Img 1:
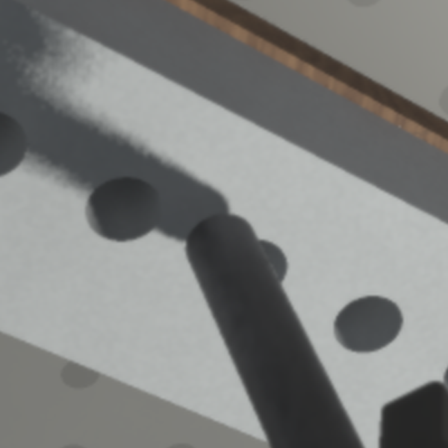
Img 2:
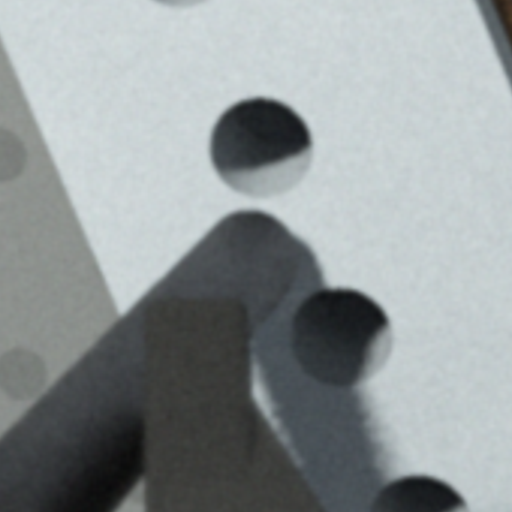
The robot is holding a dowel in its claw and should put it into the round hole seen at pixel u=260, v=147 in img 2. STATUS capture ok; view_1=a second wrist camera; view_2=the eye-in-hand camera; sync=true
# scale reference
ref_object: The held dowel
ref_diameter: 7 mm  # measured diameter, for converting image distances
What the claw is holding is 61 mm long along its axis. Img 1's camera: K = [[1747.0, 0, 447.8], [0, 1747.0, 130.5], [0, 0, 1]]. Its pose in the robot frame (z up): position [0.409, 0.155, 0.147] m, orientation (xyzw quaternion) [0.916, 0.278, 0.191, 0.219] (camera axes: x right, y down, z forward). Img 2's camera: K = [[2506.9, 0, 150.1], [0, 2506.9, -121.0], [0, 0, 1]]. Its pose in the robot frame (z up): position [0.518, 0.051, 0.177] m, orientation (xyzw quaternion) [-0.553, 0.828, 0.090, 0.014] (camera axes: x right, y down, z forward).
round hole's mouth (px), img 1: (251, 269)
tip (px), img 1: (220, 244)
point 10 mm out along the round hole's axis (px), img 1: (265, 328)
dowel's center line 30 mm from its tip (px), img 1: (309, 431)
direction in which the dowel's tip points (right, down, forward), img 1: [-0.35, -0.47, 0.81]
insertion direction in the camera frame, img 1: [-0.23, -0.51, 0.83]
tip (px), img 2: (251, 257)
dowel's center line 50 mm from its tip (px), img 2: (51, 482)
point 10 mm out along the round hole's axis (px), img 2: (249, 183)
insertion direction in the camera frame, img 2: [0.12, -0.13, 0.98]
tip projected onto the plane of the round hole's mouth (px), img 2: (255, 242)
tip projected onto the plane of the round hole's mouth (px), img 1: (215, 222)
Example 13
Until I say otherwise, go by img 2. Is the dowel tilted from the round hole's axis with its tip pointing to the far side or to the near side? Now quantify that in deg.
far side, 1°
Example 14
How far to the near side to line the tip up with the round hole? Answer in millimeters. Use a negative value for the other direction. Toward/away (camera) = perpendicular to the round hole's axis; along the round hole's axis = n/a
6.8
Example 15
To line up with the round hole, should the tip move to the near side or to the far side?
near side
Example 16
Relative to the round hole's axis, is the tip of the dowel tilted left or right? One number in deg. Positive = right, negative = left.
8
